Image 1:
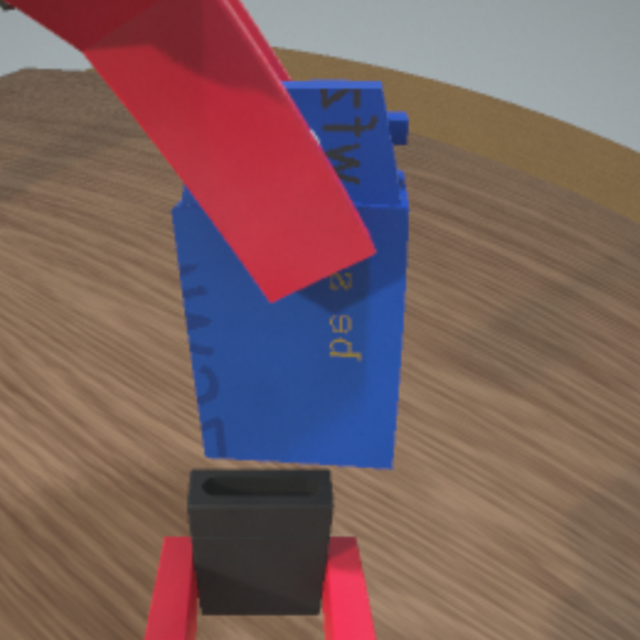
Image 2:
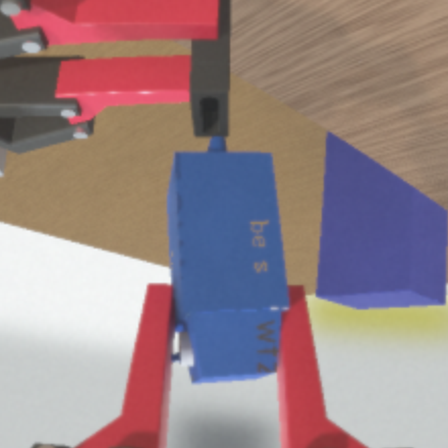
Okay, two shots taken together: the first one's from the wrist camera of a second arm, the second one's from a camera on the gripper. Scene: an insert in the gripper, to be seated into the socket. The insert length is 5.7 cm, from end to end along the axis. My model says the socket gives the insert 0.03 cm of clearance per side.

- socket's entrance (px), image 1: (260, 486)
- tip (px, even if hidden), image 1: (307, 453)
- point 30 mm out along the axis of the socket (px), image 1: (260, 331)
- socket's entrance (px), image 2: (210, 116)
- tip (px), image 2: (213, 153)
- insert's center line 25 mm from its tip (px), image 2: (220, 246)
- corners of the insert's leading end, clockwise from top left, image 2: (211, 136), (226, 136), (215, 168), (201, 168)
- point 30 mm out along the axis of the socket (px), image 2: (206, 233)
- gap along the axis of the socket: 7 mm
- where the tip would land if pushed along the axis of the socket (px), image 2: (214, 130)
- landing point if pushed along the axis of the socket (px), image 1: (304, 482)
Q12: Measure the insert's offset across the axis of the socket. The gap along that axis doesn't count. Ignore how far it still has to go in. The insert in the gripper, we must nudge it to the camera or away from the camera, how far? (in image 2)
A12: To the camera, 7 mm.
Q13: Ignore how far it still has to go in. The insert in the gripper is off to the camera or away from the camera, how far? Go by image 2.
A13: Away from the camera, 7 mm.
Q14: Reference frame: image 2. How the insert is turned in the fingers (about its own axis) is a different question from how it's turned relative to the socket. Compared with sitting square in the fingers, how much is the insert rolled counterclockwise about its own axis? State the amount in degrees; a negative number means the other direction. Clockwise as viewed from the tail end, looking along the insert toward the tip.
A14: -9
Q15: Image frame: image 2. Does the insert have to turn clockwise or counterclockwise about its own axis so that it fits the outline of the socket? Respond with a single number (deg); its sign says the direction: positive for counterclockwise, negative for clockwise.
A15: +10
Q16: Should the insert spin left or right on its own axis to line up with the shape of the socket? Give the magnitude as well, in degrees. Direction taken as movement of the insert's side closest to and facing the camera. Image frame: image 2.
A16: 10° left
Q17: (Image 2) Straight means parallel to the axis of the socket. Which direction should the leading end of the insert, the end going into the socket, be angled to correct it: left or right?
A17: right
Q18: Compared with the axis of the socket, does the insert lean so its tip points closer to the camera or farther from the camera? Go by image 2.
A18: farther
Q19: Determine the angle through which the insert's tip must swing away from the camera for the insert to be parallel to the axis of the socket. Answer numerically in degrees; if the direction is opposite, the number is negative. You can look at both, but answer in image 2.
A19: -4
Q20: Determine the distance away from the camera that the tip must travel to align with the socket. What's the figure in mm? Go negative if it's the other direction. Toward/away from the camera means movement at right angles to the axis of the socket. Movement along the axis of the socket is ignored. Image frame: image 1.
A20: -1
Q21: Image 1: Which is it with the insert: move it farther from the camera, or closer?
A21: Move it closer to the camera, 1 mm.
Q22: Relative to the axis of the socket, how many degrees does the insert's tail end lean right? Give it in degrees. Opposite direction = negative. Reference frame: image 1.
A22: -4
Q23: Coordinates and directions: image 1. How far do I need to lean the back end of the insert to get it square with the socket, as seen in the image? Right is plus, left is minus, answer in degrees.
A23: 4°
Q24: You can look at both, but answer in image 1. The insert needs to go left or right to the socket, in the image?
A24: Left
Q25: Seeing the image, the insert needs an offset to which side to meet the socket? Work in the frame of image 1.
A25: The left
